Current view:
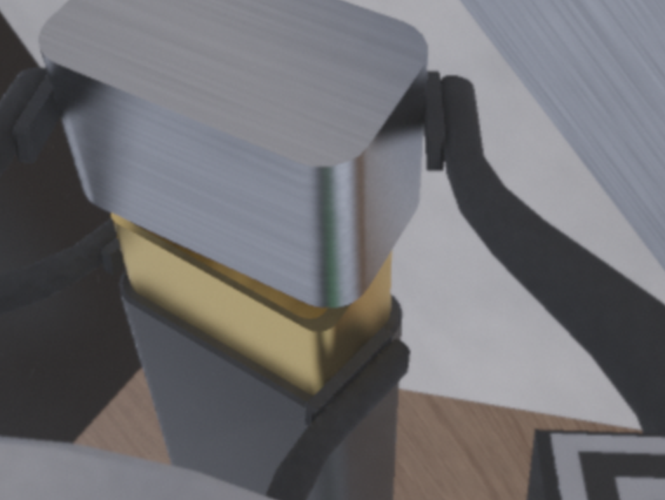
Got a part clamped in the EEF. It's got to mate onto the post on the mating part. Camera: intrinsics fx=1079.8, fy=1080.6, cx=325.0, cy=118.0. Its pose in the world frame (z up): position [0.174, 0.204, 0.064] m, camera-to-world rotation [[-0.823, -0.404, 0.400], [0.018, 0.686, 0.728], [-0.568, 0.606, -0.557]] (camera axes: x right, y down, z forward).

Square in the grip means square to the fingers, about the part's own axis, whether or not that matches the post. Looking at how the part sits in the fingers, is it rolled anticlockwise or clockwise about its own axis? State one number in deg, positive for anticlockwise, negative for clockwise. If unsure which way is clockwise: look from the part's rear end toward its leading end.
-26
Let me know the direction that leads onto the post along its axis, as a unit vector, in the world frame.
[0.00, 1.00, -0.01]
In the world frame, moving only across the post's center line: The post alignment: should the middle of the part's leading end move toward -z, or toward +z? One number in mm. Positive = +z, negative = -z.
0.4
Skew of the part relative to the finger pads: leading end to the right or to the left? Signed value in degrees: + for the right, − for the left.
0
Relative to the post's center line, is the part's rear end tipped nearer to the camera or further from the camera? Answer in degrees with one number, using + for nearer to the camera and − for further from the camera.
0
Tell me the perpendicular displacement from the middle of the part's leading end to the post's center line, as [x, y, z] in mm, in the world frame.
[0.5, 0.0, 0.4]
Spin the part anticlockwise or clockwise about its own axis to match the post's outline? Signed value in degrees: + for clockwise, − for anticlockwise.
4
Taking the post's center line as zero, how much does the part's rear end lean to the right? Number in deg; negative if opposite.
0
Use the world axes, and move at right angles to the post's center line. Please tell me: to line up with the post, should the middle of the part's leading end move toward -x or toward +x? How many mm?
0.5 mm +x
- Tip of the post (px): (249, 226)
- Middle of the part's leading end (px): (250, 188)
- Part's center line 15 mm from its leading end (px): (239, 106)
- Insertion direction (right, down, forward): [0.03, 0.68, 0.74]
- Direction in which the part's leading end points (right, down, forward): [0.03, 0.67, 0.74]
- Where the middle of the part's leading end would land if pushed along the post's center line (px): (254, 226)
